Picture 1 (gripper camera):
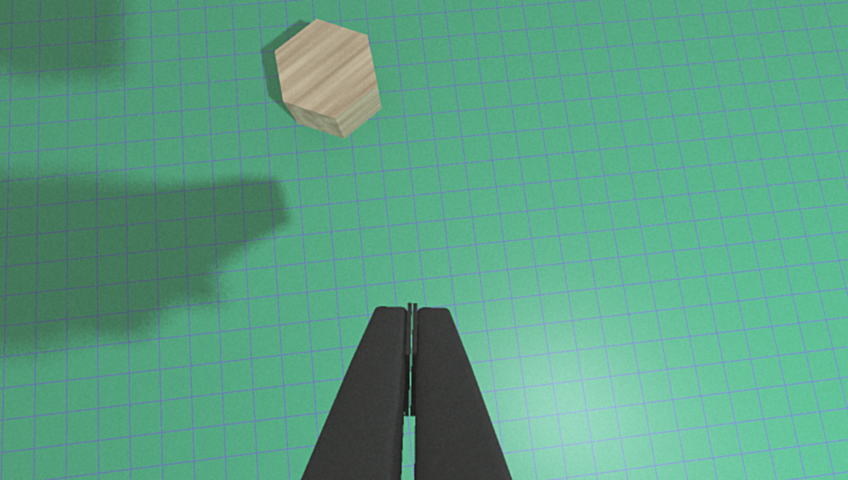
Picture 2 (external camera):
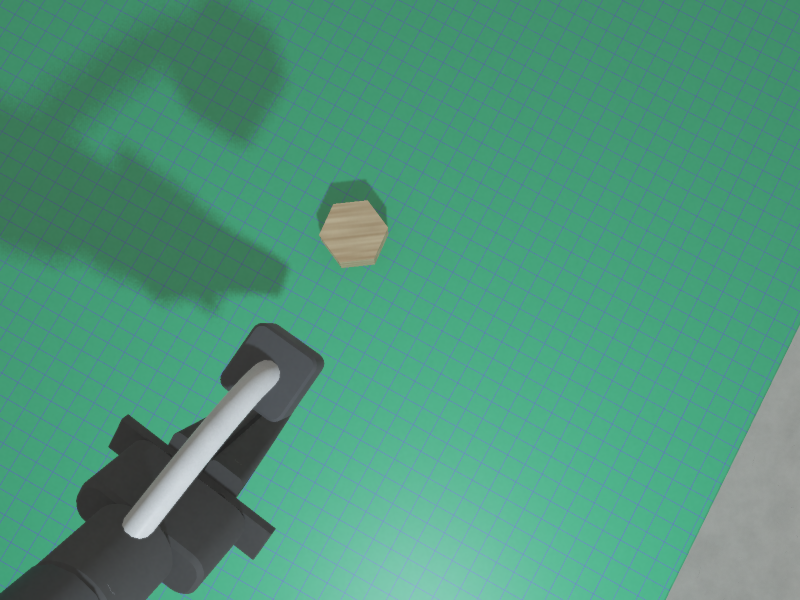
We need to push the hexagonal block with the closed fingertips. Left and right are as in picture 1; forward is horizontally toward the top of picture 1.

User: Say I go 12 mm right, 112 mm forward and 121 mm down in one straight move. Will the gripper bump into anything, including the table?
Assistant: Yes.
